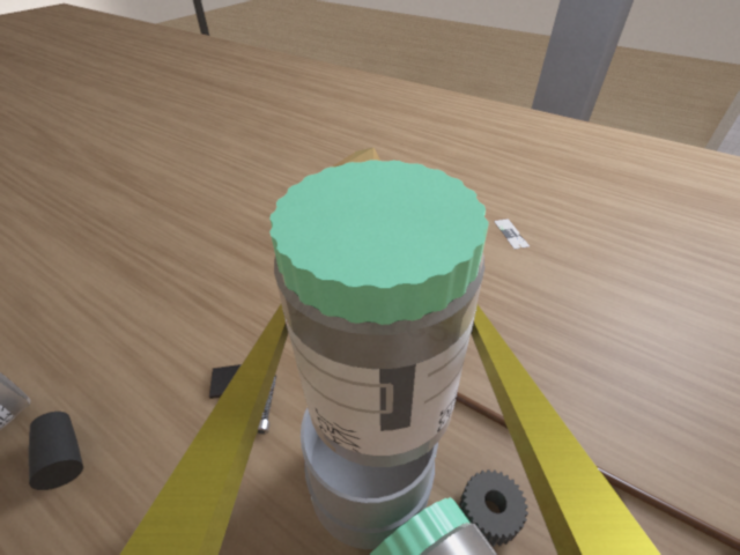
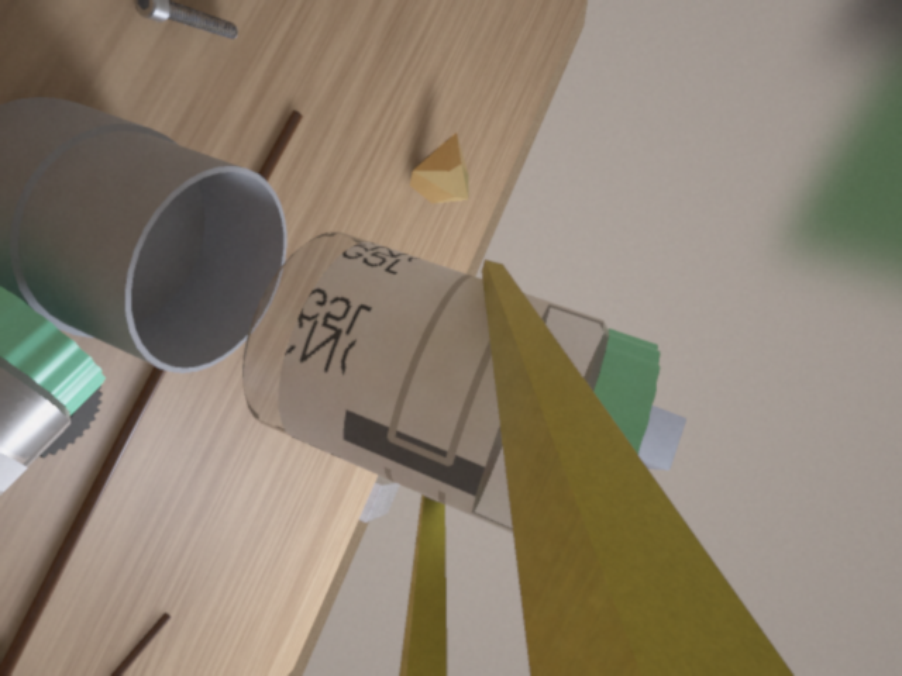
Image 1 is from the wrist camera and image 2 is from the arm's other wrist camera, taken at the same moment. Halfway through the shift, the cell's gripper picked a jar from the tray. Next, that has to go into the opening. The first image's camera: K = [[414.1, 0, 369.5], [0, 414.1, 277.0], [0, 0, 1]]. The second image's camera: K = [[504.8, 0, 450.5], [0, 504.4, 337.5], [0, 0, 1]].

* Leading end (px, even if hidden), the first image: [380, 396]
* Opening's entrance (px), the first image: [369, 428]
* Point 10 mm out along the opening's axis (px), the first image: [369, 417]
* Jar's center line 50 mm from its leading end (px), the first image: [379, 316]
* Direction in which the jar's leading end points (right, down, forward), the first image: [0.02, 0.72, 0.69]
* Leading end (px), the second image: [307, 328]
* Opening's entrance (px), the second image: [220, 274]
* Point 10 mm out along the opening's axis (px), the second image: [247, 285]
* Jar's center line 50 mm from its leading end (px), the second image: [465, 389]
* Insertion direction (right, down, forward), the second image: [-0.91, -0.36, 0.20]
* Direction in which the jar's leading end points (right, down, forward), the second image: [-0.92, -0.34, 0.20]
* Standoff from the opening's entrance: 33.6 mm
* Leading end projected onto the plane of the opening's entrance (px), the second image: [213, 289]
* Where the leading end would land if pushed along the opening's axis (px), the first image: [379, 433]
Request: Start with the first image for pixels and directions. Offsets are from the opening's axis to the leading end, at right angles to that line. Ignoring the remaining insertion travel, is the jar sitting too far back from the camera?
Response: No.
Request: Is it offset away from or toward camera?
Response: Toward
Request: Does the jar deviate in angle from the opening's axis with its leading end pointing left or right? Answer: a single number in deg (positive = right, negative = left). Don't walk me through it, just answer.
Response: 1.2
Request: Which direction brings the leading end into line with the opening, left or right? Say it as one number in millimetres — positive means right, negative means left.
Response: -4.5
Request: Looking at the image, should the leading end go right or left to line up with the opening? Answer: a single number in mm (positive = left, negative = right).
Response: 4.5
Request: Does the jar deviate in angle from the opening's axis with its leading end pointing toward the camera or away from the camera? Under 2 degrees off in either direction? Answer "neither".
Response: neither
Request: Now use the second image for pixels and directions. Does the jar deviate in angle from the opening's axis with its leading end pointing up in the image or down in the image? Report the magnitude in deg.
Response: Down, 1.3 degrees
